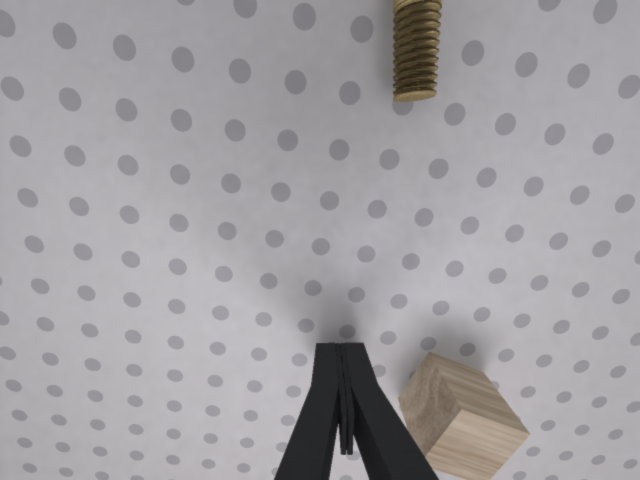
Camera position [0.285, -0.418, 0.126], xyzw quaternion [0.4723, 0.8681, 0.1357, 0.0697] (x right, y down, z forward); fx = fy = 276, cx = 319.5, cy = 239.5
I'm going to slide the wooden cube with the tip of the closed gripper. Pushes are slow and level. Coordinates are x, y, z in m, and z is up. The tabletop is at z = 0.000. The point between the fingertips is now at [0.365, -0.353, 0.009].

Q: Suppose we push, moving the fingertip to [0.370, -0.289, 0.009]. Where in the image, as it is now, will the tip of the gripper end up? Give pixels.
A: [429, 416]

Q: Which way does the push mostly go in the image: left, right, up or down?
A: right

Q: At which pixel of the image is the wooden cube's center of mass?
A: [454, 413]

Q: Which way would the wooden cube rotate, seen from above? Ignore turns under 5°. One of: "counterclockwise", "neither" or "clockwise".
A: counterclockwise

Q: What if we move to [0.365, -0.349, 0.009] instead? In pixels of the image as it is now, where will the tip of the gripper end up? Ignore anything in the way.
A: [346, 363]

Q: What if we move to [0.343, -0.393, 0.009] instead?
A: [295, 290]

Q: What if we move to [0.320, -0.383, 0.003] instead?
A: [340, 257]

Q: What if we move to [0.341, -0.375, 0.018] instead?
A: [330, 316]
